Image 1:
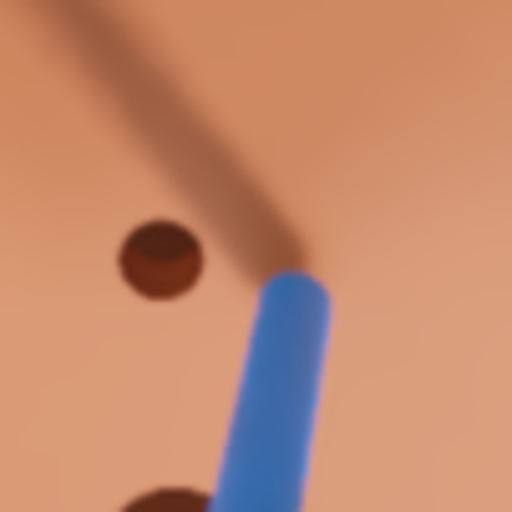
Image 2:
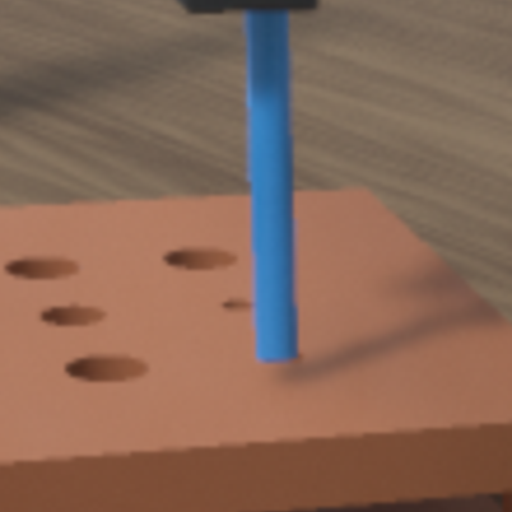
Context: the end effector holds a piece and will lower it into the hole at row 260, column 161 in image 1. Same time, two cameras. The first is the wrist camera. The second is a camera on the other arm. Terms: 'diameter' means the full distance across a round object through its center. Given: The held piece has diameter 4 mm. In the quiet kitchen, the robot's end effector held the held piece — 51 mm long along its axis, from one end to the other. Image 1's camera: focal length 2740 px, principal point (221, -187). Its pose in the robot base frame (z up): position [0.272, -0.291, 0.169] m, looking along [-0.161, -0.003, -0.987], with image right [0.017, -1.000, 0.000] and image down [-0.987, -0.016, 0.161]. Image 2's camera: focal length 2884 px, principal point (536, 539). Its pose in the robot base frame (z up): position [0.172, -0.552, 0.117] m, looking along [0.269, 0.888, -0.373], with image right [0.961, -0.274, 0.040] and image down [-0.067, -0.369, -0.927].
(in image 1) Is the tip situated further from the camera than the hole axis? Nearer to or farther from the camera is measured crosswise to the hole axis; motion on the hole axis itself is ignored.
yes

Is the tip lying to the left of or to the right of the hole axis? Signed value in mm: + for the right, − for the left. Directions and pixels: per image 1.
7

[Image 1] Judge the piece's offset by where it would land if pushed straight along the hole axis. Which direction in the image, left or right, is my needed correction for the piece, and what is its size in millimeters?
Left, 7 mm

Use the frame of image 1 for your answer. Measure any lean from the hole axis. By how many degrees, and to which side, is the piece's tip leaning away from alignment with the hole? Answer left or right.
5 degrees, right

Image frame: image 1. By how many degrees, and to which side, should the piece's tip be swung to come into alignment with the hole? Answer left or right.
5 degrees, left

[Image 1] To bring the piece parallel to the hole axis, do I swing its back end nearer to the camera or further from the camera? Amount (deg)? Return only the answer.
nearer, 1°

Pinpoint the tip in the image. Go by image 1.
(295, 307)

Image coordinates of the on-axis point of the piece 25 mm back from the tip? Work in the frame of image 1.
(257, 506)

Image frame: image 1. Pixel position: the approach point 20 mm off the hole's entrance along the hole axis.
(151, 398)

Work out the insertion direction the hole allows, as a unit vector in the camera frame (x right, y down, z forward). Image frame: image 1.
[0.00, -0.16, 0.99]

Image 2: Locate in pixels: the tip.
(276, 356)

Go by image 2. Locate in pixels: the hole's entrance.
(279, 356)

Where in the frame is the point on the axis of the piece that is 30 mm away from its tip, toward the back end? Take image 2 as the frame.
(267, 37)

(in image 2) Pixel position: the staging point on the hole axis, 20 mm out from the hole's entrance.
(280, 155)

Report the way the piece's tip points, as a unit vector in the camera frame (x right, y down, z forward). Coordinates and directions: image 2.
[0.00, 0.96, 0.29]

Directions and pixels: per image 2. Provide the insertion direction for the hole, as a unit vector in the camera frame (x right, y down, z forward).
[-0.04, 0.93, 0.37]

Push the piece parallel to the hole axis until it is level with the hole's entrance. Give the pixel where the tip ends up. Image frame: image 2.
(276, 381)

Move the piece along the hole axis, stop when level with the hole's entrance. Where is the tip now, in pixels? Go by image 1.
(294, 292)

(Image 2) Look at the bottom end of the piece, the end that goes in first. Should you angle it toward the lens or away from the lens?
away

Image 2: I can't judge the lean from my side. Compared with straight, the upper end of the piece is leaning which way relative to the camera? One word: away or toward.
away
